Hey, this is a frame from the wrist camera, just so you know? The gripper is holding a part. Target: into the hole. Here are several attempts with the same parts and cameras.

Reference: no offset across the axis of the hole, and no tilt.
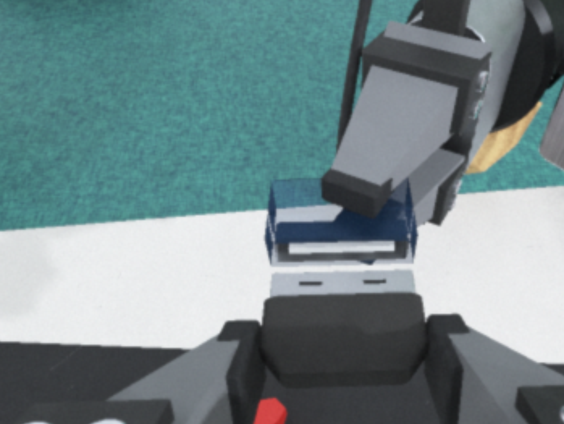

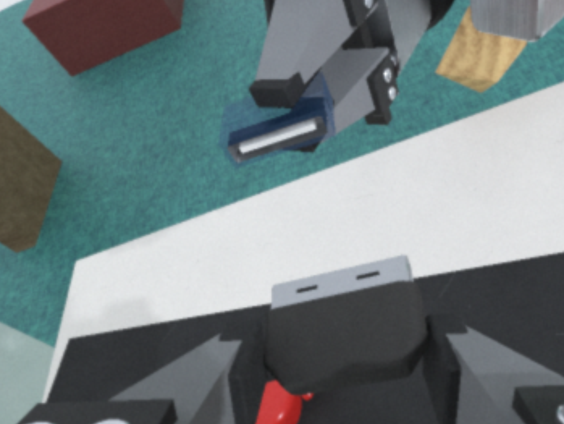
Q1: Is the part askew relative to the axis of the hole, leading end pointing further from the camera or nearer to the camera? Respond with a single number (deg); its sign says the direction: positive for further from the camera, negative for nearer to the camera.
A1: -2
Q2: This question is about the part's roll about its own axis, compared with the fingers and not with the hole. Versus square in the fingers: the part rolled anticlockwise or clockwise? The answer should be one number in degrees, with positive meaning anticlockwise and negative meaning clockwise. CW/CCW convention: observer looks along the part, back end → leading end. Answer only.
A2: 17
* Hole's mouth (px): (277, 140)

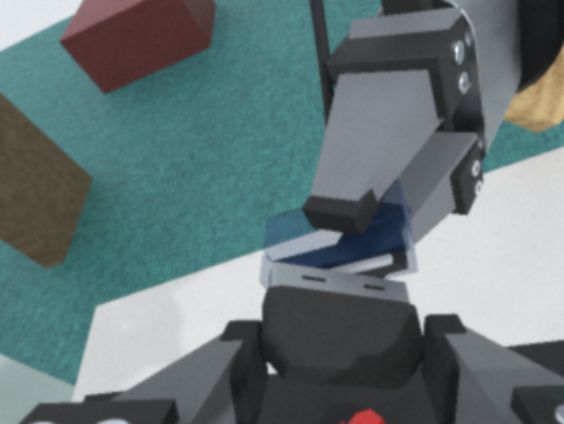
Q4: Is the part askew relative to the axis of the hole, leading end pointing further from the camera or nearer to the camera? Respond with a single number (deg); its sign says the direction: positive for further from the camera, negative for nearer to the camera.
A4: 2
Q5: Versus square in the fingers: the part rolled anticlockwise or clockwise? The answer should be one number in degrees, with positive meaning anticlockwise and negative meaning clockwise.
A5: -19
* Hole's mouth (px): (338, 276)

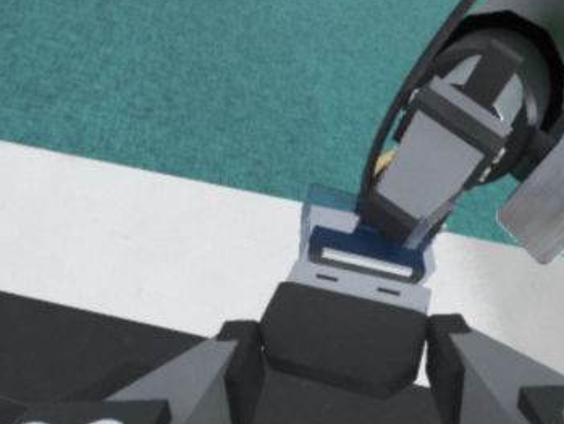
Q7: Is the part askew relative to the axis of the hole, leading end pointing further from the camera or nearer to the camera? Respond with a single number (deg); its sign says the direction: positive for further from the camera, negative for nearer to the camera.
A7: 2
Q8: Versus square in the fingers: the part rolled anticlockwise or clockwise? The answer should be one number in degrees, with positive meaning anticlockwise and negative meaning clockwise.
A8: 2
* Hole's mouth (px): (368, 266)
